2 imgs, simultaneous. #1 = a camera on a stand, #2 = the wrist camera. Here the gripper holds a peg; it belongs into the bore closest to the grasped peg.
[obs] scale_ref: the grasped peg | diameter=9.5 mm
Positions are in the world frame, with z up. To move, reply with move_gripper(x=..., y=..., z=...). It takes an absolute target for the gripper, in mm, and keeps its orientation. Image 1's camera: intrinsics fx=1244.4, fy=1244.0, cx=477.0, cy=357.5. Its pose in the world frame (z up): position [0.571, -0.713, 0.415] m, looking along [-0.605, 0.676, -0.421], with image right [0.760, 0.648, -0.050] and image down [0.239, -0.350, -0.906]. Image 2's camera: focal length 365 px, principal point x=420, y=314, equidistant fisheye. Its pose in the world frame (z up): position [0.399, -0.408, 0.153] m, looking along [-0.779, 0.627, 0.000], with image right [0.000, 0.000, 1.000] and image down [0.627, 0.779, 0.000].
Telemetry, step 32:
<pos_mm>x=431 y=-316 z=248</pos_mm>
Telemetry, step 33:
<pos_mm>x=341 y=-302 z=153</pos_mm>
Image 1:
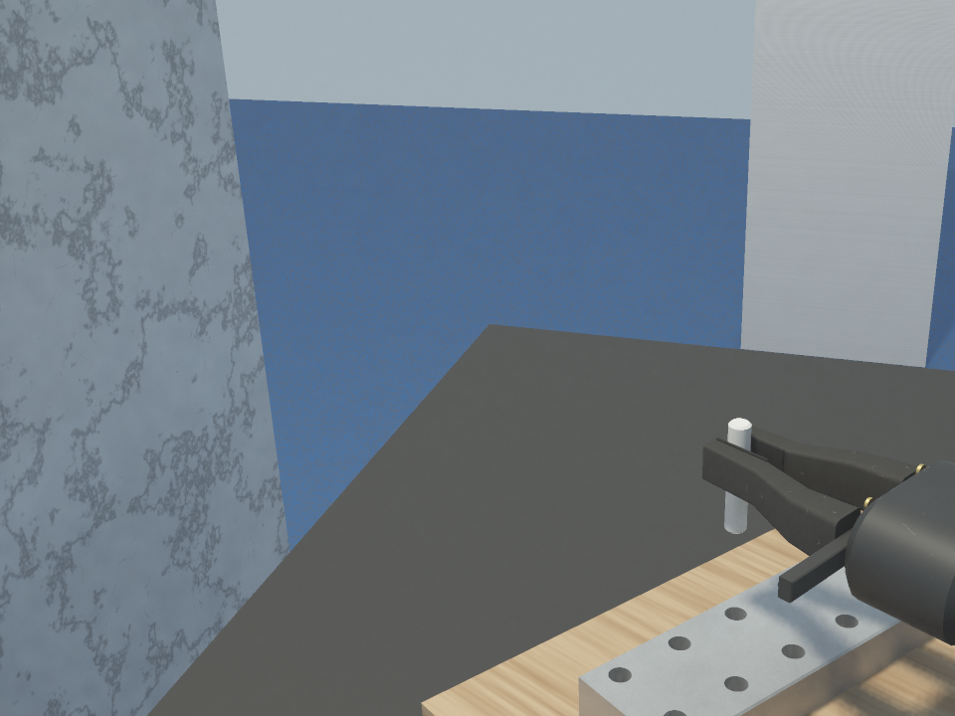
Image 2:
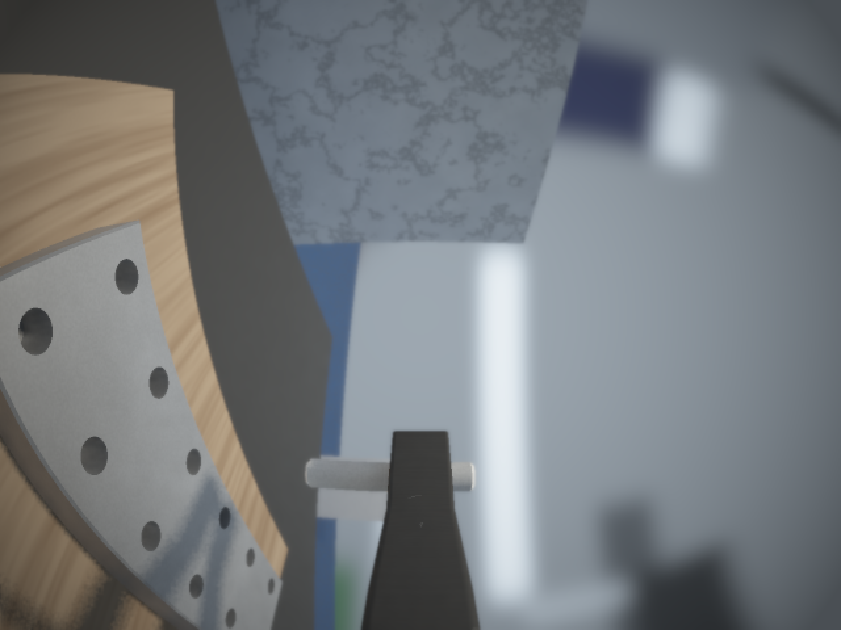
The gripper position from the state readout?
x=341 y=-302 z=153
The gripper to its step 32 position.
move_gripper(x=431, y=-316, z=248)
